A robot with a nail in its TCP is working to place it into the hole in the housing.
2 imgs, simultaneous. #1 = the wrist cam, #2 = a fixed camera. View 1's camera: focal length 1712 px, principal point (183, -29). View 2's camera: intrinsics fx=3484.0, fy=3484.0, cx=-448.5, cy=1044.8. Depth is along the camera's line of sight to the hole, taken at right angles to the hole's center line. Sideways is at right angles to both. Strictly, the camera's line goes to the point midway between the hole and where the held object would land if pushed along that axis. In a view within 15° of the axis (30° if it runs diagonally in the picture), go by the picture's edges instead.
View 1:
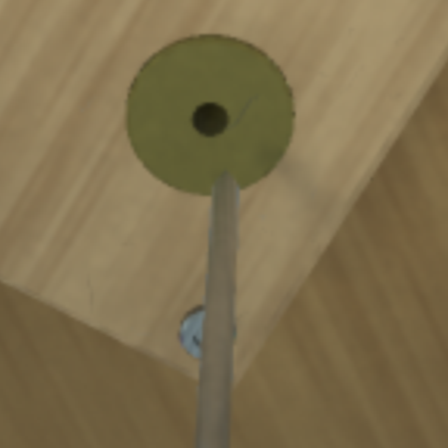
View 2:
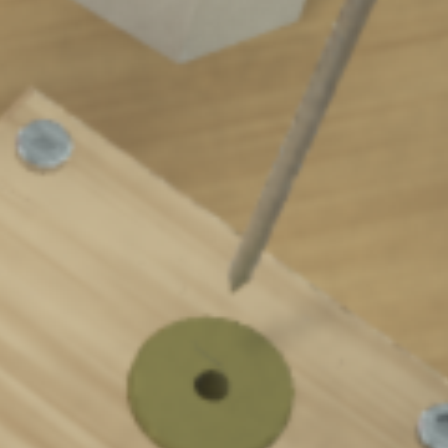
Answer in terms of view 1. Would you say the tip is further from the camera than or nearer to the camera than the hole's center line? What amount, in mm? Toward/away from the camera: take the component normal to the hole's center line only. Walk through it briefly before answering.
View 1: tip at (226, 171), hole at (210, 119)
View 2: tip at (231, 292), hole at (212, 385)
Let g be the gap along the axis, d the offset away from view 1's camera, and s the offset to the right in view 1
s ≈ 1.1 mm
In view 1 it looks 4.1 mm out along the axis: 0.37 g + 0.93 d - 0.01 s = 4.1
In view 2 it looks 7.9 mm out along the axis: 0.53 g + 0.18 d + 0.83 s = 7.9
Solving: g = 13.5 mm, d = -1.0 mm
=> 1.0 mm nearer
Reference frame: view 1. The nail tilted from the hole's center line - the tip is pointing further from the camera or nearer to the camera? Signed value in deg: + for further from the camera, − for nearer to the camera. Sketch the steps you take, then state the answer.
If it were straight, the nail would be seen about 23° from end-on
It's seen about 26° from end-on
Its rear end leans 26 - 23 = 3° further from the camera, so its tip points nearer to the camera
=> -3
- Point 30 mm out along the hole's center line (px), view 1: (216, 278)
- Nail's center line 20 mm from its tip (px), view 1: (219, 300)
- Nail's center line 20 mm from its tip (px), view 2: (286, 167)
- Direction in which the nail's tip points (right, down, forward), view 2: [-0.03, 0.29, 0.96]
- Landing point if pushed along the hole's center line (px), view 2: (204, 373)
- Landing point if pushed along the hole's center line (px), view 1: (222, 110)
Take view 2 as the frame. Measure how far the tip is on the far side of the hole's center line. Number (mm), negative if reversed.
+0.9
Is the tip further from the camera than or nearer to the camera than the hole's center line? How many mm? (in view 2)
0.9 mm further
